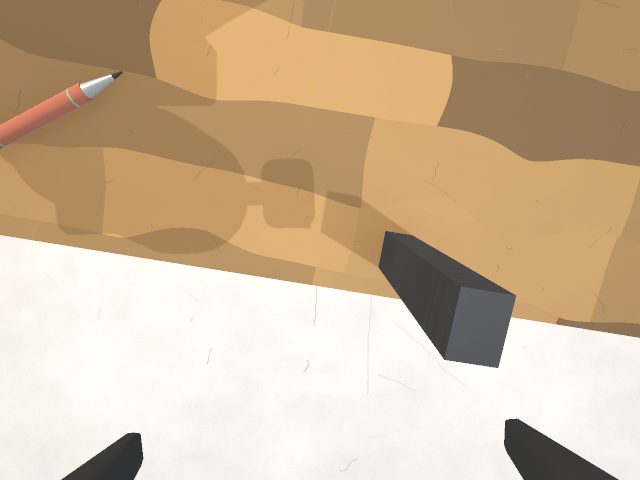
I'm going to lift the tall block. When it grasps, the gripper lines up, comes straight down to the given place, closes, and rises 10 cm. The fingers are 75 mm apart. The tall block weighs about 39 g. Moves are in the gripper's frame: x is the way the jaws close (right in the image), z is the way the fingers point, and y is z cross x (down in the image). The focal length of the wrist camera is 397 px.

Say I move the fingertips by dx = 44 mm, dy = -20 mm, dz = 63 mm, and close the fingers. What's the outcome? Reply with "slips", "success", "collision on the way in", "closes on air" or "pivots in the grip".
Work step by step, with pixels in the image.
Open fingertips: (337, 272) and (547, 265)
Their height above the table: 92 mm
Way in: clear.
The fingers overlap it by 29 mm from their tips.
Width at the pads: 17 mm
Once gripped, the pads press on it head-on.
Weight: about 39 g
Center of mass: (423, 276), 10 mm horizontally from the middle of where it's gripped
The pads can hold that.
Answer: success
